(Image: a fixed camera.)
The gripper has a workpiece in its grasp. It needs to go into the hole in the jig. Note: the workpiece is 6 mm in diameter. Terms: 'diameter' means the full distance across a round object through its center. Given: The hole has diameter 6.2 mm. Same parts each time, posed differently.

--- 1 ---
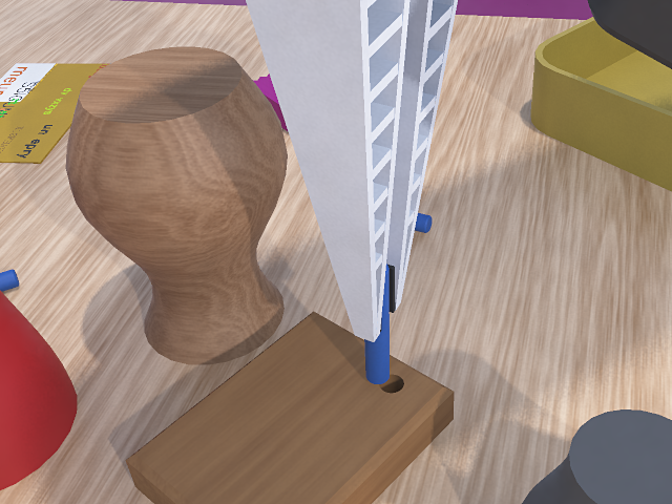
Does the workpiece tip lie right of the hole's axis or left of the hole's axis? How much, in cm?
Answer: left, 0.3 cm
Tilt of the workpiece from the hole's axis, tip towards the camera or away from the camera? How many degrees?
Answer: away, 4°
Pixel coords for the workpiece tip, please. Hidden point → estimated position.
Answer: [377, 376]
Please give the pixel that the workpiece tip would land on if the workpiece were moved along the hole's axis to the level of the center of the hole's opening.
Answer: [378, 379]
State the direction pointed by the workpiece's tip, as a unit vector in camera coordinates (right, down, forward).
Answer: [0.05, 0.74, 0.67]

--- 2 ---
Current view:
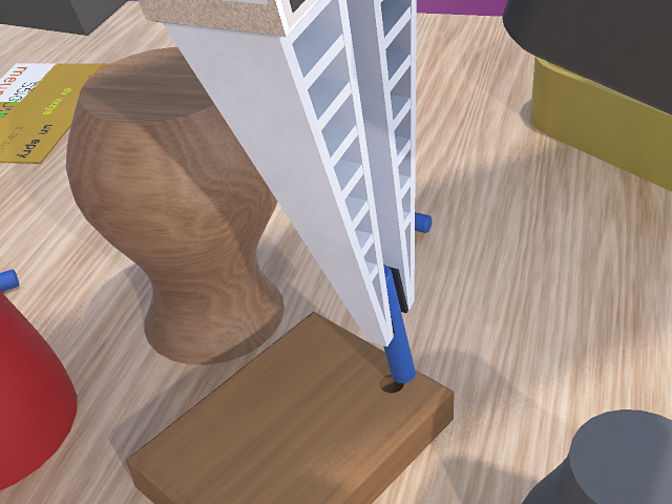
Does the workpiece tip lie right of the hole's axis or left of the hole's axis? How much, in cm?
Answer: right, 0.3 cm
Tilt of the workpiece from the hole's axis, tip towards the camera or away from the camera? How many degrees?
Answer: away, 7°
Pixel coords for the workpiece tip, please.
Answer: [403, 374]
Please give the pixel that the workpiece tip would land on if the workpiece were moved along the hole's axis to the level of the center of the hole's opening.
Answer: [404, 382]
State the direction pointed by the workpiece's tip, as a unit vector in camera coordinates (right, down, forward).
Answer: [0.21, 0.69, 0.69]

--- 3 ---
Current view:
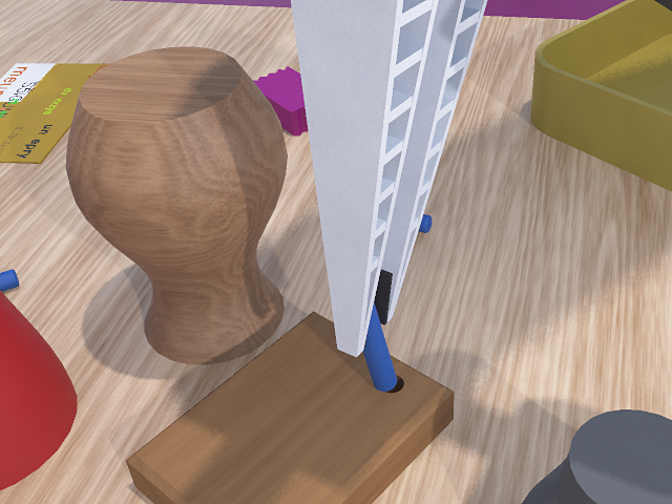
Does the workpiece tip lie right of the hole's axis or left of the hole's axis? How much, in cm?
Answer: left, 0.1 cm
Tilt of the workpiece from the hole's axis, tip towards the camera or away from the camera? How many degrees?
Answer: away, 5°
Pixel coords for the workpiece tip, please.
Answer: [385, 382]
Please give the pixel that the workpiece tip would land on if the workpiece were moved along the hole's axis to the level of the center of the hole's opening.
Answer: [385, 386]
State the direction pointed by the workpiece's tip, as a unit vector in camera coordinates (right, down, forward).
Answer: [0.23, 0.71, 0.67]

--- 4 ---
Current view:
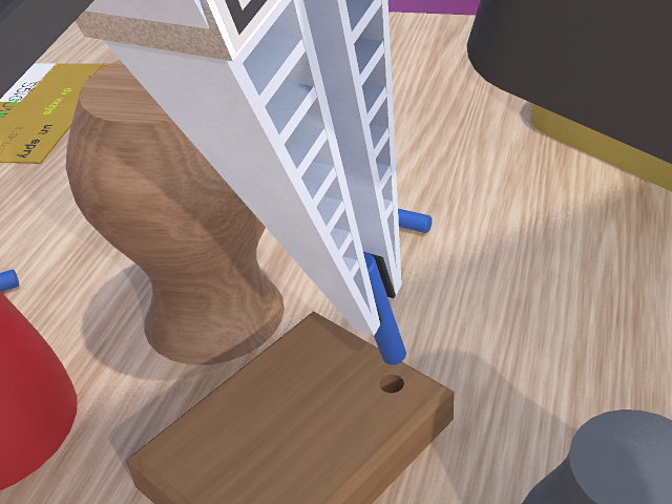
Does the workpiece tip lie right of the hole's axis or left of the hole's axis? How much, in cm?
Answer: right, 0.1 cm
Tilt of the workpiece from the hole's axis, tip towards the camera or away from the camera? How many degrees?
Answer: away, 13°
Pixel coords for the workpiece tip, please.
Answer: [394, 355]
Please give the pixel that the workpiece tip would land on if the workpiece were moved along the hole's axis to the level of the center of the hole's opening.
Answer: [395, 384]
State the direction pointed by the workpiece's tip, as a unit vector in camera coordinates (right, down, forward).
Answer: [0.24, 0.61, 0.75]

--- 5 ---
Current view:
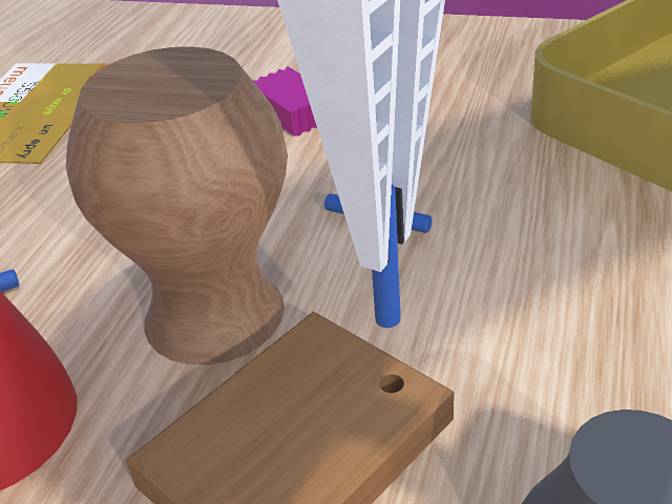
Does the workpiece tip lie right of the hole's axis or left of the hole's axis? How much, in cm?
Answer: 0.0 cm
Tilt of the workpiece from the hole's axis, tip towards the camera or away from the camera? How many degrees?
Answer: 0°
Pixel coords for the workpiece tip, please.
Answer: [388, 320]
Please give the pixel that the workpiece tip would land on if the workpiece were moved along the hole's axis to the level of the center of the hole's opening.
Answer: [391, 383]
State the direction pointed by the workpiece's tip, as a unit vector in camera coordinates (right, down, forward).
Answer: [0.08, 0.78, 0.62]

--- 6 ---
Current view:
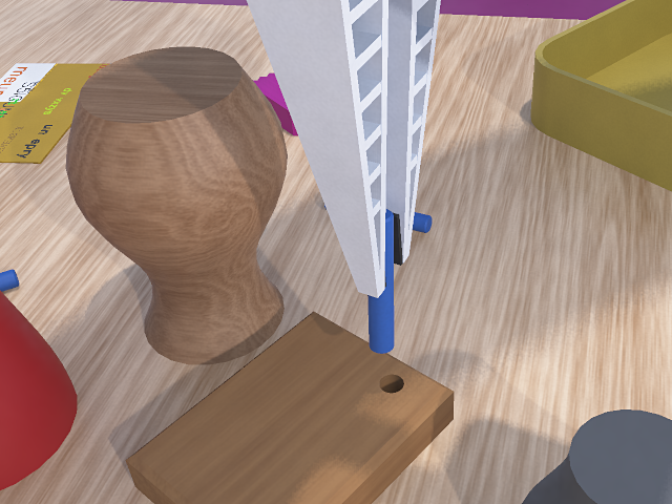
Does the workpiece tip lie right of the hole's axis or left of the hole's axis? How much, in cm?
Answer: left, 0.2 cm
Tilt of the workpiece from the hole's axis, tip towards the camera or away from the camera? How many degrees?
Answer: towards, 4°
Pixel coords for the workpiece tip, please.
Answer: [381, 346]
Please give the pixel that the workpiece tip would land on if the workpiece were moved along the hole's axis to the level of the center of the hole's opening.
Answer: [384, 386]
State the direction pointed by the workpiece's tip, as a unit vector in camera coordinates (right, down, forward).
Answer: [0.05, 0.82, 0.57]

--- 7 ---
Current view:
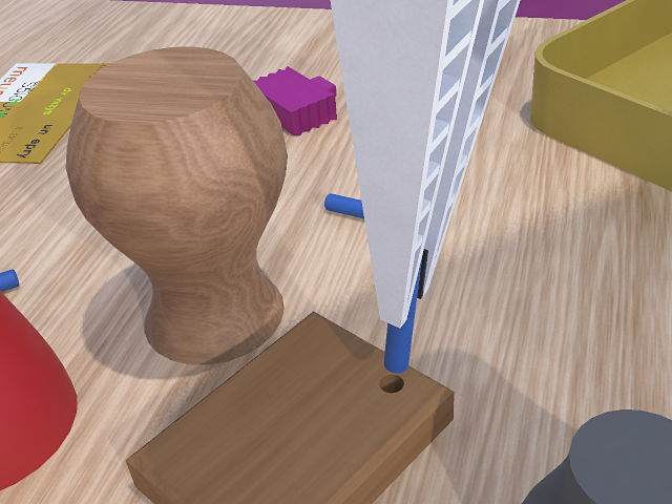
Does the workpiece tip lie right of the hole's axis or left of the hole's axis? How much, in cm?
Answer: right, 0.1 cm
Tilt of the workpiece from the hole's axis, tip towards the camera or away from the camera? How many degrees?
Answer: away, 4°
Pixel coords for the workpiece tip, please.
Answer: [396, 364]
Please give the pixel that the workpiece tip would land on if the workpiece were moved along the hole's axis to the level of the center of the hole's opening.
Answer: [397, 390]
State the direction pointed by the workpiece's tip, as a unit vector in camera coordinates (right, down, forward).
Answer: [-0.02, 0.74, 0.67]

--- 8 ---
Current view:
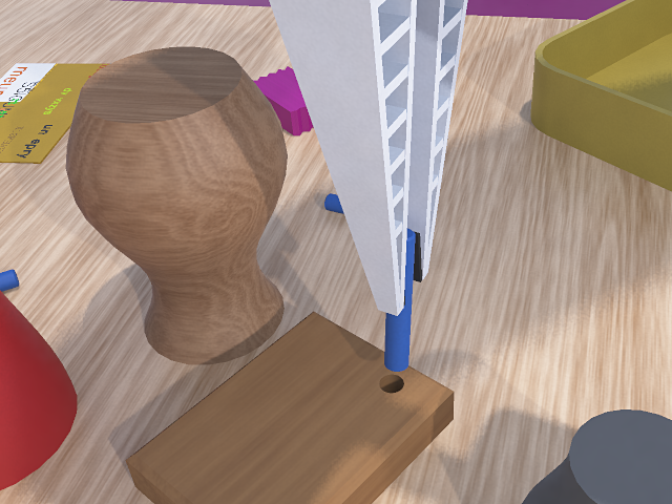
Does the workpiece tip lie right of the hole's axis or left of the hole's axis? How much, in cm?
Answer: right, 0.1 cm
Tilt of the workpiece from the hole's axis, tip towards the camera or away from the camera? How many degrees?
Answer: towards, 6°
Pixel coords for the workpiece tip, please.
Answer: [396, 365]
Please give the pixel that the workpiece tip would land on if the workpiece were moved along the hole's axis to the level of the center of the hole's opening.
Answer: [397, 385]
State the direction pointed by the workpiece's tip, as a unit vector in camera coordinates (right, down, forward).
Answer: [0.01, 0.85, 0.53]
